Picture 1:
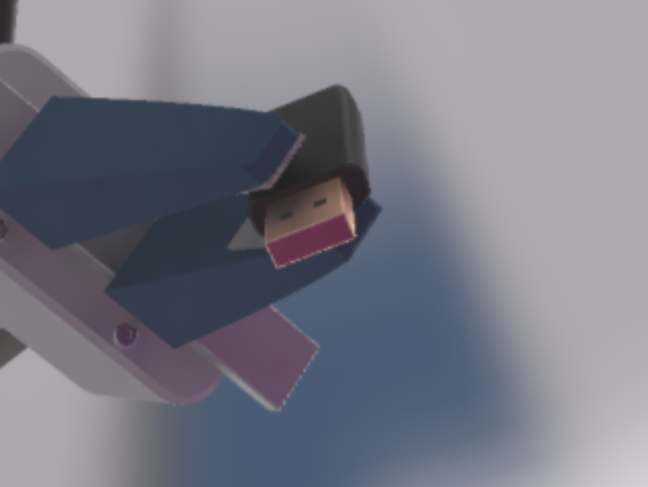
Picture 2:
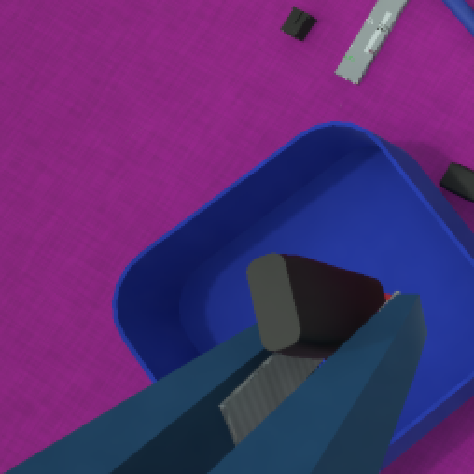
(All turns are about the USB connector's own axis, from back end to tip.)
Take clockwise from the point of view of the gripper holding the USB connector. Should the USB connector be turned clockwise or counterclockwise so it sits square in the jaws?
clockwise
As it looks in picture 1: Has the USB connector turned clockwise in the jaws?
yes
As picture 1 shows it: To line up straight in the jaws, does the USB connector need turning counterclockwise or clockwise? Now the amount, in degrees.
23 degrees counterclockwise
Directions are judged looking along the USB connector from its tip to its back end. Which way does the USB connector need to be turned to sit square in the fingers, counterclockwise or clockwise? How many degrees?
23 degrees counterclockwise
